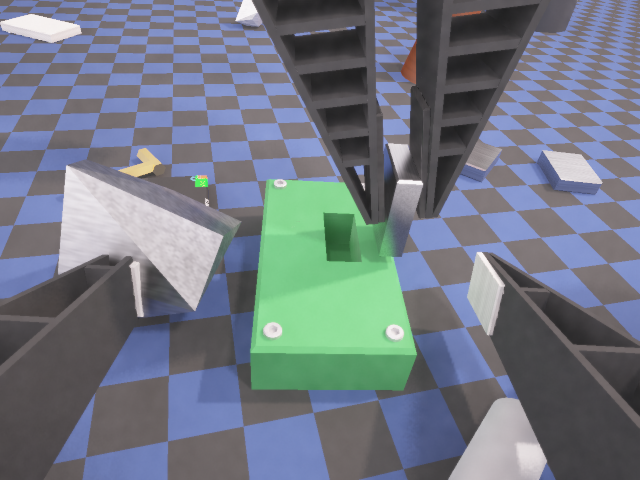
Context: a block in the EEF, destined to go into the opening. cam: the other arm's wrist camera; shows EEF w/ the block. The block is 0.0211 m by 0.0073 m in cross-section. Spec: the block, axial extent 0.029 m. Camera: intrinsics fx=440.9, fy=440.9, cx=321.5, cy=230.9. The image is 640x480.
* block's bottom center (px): (384, 235)
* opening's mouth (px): (341, 235)
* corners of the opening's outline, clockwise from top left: (323, 212), (354, 213), (362, 262), (326, 261)
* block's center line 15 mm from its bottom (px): (393, 199)
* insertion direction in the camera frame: [-0.09, 0.76, 0.64]
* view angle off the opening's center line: 50 deg
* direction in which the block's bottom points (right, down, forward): [-0.10, 0.76, 0.65]
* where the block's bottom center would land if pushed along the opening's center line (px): (382, 244)
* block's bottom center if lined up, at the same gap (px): (342, 226)
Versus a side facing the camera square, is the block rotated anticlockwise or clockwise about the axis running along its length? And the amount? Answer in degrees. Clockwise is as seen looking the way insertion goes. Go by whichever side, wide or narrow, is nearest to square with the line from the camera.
18 deg anticlockwise
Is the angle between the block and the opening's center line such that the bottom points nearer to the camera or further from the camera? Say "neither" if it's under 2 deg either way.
neither
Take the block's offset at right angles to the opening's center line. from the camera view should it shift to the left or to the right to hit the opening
to the left
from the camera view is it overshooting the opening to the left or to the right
to the right
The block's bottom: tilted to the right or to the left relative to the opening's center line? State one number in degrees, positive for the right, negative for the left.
-1
